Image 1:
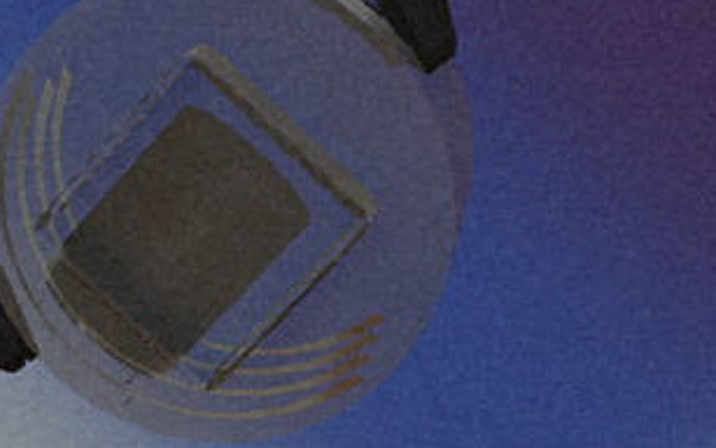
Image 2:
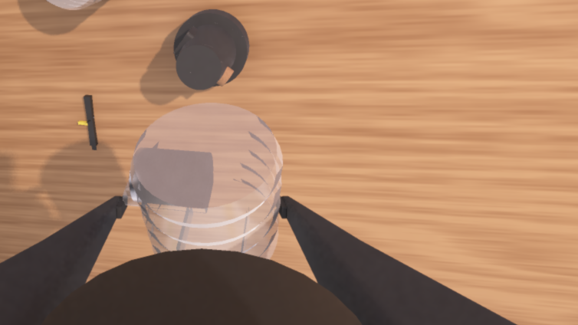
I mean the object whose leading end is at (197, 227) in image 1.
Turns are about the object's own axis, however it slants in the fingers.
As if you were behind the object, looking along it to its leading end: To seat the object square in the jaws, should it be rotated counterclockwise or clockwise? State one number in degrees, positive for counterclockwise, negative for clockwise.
+11
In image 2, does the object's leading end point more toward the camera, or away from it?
away
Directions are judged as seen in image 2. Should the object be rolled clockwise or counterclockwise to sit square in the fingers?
counterclockwise
